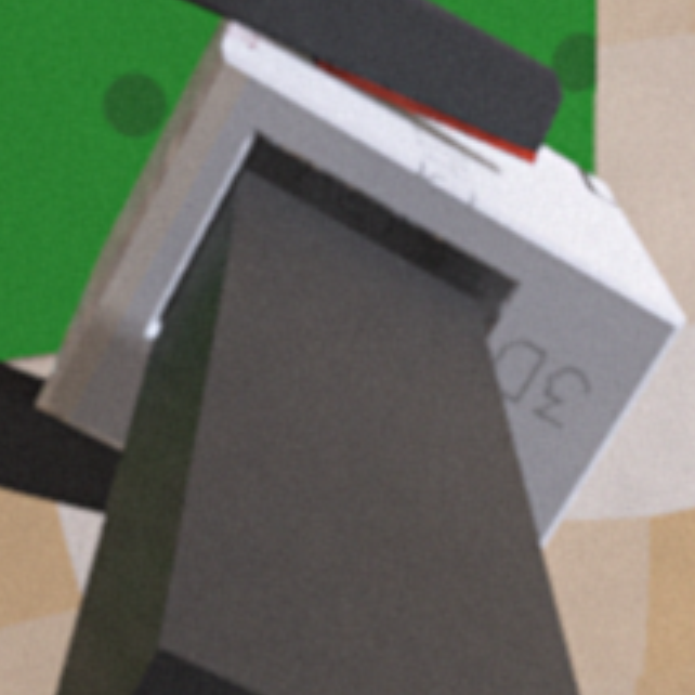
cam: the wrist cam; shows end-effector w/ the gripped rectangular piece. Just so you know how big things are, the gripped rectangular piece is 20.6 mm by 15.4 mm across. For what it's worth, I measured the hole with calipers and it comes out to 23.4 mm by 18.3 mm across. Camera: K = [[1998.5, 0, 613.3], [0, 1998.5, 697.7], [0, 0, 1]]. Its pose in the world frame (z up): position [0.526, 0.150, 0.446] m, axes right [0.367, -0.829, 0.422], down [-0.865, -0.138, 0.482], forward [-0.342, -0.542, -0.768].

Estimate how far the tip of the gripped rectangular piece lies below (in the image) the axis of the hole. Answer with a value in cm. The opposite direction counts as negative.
-0.01
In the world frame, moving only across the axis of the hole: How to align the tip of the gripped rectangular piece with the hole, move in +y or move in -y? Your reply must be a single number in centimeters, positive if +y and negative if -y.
-0.12
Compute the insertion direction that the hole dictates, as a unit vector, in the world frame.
[0.02, -0.32, -0.95]
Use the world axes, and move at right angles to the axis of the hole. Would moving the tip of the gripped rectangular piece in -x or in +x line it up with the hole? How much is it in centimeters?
+x, 0.04 cm
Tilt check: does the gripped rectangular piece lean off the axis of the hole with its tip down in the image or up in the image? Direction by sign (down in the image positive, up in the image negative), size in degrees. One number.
0
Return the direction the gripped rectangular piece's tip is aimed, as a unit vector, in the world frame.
[0.03, -0.32, -0.95]
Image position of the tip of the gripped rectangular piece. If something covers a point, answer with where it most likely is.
(316, 320)
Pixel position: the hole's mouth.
(333, 309)
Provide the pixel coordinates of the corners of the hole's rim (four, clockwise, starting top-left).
(255, 133), (515, 284), (405, 470), (148, 334)
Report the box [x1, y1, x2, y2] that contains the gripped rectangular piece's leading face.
[152, 168, 477, 462]
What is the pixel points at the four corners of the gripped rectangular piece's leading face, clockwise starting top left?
(244, 168), (477, 301), (383, 462), (152, 340)
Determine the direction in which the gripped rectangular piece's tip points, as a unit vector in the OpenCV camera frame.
[-0.13, -0.44, 0.89]
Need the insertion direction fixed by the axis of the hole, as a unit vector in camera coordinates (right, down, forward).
[-0.13, -0.43, 0.89]
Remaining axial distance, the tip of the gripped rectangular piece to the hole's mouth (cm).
Can't tell exactly from nearly end-on: about 0.00 to 0.80 cm. A side view would settle it.
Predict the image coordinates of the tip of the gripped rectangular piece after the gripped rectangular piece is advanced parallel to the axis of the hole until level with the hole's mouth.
(316, 308)
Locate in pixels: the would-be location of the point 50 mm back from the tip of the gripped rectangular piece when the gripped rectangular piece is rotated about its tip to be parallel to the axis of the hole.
(311, 556)
